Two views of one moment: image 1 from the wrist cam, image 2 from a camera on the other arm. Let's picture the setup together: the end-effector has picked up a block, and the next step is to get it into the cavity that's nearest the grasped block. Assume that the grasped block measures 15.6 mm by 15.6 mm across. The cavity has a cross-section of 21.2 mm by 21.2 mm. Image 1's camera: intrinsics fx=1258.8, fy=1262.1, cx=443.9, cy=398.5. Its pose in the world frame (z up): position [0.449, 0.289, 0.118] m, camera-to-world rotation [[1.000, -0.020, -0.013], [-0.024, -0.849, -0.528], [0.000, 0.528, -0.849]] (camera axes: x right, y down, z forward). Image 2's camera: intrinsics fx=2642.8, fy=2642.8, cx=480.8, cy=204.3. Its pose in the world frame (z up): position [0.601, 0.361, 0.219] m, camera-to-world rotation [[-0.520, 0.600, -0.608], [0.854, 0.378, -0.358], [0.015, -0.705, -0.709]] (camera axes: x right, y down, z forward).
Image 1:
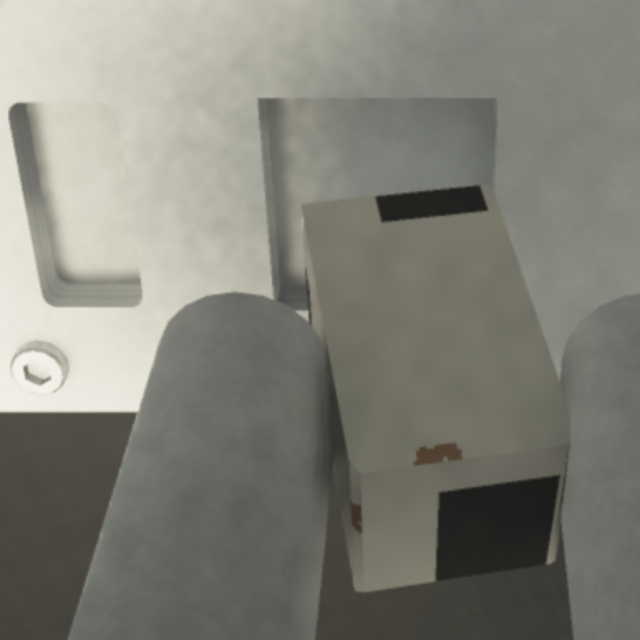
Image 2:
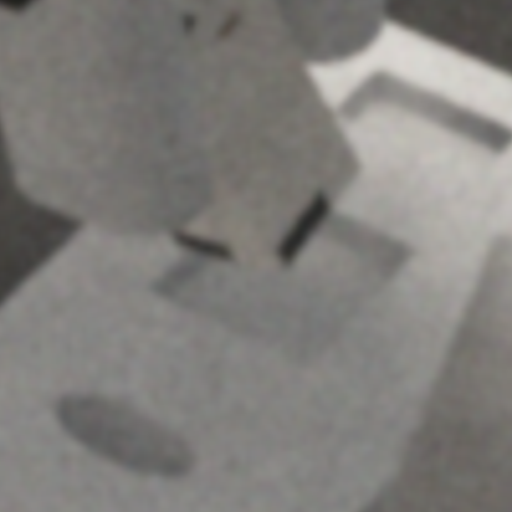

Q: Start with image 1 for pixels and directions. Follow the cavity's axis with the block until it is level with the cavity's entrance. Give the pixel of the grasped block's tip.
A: x=399, y=211
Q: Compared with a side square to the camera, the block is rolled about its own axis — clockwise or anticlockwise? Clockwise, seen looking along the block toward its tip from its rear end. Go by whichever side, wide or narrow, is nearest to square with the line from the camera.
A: clockwise
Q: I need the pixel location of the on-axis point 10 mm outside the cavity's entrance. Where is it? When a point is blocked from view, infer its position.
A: x=375, y=256
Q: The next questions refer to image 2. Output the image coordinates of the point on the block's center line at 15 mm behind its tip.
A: x=212, y=113
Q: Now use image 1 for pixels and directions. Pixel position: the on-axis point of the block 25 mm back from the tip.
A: x=454, y=491
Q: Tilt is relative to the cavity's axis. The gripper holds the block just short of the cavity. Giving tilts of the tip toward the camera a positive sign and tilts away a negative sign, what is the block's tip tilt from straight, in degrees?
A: +16°
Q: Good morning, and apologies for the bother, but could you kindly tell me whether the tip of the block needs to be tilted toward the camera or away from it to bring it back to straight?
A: Away
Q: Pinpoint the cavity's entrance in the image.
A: x=380, y=209
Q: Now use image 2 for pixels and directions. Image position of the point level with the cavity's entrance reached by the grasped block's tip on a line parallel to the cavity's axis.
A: x=273, y=278
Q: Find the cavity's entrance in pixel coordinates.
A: x=284, y=269
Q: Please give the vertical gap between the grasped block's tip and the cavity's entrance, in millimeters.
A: 10.5 mm
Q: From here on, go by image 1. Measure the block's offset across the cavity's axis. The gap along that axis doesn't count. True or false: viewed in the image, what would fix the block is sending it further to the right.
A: False
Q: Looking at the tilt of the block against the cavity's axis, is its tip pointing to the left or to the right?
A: left
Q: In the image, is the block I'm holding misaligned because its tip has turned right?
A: No
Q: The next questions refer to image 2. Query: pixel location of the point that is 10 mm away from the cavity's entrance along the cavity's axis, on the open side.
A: x=280, y=204
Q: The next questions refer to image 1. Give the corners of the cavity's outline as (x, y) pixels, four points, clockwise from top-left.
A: x=257, y=97, x=497, y=97, x=492, y=311, x=274, y=311
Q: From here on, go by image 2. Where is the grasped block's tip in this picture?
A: x=269, y=210
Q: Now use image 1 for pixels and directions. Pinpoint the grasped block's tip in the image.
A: x=395, y=260
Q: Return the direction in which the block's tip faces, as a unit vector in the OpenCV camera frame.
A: [-0.20, -0.74, 0.65]
